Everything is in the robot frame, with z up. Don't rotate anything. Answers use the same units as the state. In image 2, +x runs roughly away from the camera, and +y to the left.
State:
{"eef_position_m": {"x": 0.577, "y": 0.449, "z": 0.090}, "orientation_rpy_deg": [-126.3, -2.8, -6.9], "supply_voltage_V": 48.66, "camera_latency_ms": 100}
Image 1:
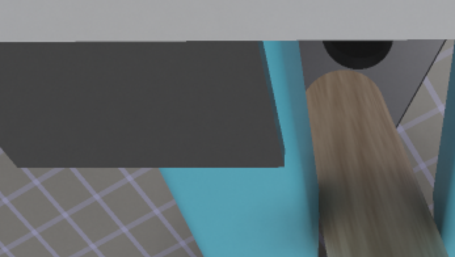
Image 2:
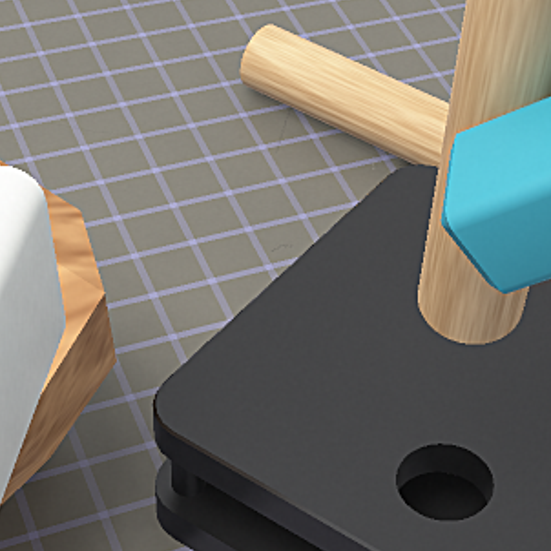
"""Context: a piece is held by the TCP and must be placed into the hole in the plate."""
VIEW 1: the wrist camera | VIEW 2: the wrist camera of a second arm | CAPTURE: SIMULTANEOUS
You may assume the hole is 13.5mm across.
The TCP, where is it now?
{"x": 0.577, "y": 0.449, "z": 0.090}
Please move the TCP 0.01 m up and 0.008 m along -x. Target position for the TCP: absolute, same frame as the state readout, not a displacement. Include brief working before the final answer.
Now at {"x": 0.577, "y": 0.449, "z": 0.090}
Move by {"x": -0.008, "y": 0.000, "z": 0.010}
x: 0.577 - 0.008 = 0.569
y: 0.449 + 0.000 = 0.449
z: 0.090 + 0.010 = 0.100
Final answer: {"x": 0.569, "y": 0.449, "z": 0.100}
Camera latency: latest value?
100 ms
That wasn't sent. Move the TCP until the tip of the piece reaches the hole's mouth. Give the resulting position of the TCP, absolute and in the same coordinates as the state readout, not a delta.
{"x": 0.577, "y": 0.449, "z": 0.055}
